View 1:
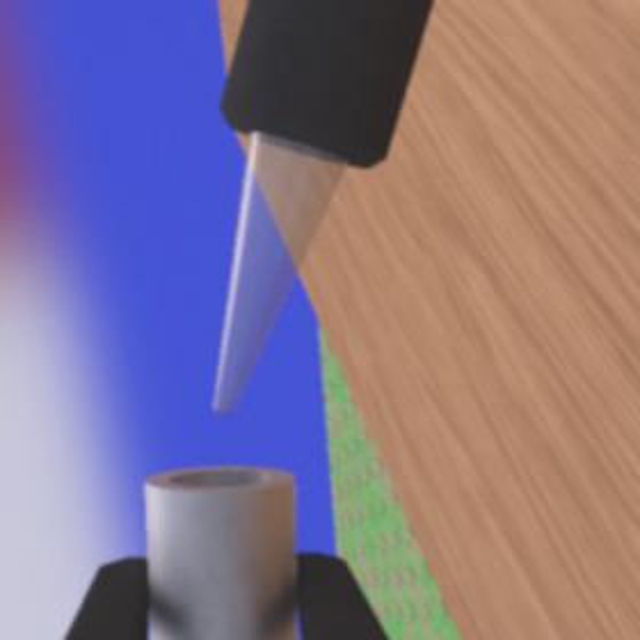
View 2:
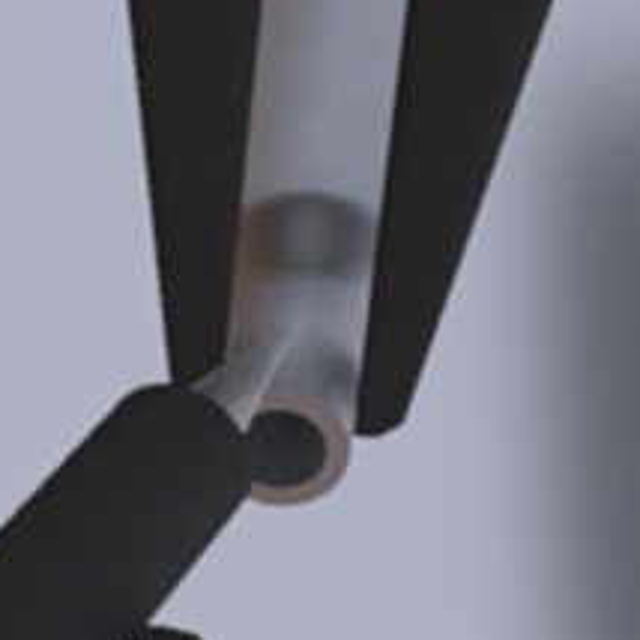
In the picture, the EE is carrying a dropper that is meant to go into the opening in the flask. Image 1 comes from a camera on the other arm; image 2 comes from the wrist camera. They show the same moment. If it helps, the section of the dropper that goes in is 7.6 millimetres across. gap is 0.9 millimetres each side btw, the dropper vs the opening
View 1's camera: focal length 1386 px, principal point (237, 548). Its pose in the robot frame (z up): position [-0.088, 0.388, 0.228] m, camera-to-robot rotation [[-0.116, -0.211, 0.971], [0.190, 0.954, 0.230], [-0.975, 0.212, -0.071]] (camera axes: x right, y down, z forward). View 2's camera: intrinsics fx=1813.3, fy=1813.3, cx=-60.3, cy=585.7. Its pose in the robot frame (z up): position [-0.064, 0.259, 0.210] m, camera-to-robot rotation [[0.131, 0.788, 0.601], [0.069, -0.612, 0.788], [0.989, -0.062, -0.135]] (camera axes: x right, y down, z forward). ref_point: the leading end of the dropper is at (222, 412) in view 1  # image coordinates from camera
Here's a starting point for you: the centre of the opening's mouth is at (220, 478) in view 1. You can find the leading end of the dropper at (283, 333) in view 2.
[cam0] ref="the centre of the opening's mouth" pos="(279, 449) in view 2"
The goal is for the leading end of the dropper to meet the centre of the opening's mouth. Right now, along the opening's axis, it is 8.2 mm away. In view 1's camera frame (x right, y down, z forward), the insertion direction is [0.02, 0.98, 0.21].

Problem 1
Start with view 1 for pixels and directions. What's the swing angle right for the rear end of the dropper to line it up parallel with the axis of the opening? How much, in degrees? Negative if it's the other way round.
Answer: -18
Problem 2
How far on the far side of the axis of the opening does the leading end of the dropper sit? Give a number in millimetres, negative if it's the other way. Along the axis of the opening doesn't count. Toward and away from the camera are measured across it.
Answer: -18
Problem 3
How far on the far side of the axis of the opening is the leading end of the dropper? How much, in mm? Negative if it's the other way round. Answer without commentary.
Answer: -18
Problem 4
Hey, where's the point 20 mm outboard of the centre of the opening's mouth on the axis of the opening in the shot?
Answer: (214, 255)
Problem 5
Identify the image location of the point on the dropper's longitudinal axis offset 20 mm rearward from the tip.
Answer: (296, 155)
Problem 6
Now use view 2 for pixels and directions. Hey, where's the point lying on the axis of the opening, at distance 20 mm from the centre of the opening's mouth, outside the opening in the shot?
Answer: (258, 573)
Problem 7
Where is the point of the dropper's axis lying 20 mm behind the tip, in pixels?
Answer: (187, 444)
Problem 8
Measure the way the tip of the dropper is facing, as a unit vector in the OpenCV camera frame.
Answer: [0.52, -0.55, 0.66]
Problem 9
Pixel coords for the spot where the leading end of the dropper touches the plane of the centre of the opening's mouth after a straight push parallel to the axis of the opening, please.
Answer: (291, 288)
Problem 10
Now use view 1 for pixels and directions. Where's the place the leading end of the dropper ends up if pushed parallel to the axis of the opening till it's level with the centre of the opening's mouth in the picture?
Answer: (225, 515)
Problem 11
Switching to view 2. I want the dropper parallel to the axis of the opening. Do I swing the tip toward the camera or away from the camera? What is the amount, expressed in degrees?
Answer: 1 degree away
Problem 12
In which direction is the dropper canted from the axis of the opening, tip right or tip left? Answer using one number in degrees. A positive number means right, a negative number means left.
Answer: 18
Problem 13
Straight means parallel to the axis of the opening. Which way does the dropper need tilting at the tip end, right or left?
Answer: Left
